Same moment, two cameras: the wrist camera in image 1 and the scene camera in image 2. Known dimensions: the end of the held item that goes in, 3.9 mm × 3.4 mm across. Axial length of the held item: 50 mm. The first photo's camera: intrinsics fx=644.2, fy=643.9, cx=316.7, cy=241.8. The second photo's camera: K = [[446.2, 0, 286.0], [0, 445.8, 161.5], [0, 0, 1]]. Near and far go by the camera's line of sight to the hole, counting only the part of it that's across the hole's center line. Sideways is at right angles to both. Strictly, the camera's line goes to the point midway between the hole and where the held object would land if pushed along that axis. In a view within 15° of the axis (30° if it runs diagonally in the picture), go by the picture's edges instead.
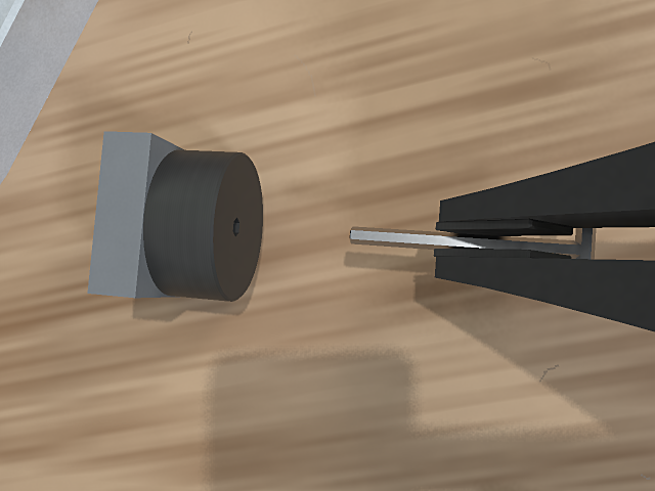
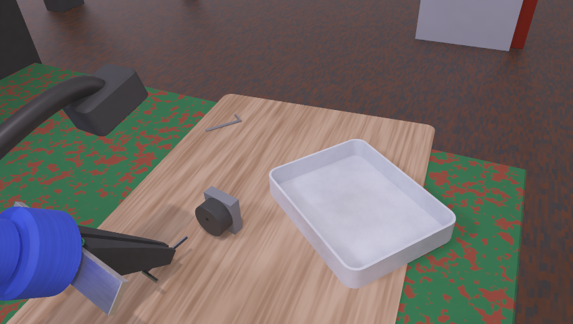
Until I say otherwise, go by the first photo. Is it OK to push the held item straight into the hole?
Yes. It's lined up and straight, so slide it straight in.
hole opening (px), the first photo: (236, 227)
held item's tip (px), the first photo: (350, 235)
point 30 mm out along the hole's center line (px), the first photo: (365, 235)
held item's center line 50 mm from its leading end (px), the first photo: (592, 251)
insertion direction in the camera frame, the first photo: [-0.97, -0.07, 0.22]
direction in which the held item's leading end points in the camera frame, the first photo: [-0.97, -0.07, 0.22]
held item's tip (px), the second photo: (186, 237)
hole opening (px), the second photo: (207, 219)
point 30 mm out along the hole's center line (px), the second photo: (184, 239)
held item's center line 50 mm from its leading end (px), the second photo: (143, 273)
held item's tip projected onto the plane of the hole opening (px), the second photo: (207, 219)
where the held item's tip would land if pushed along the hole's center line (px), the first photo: (236, 227)
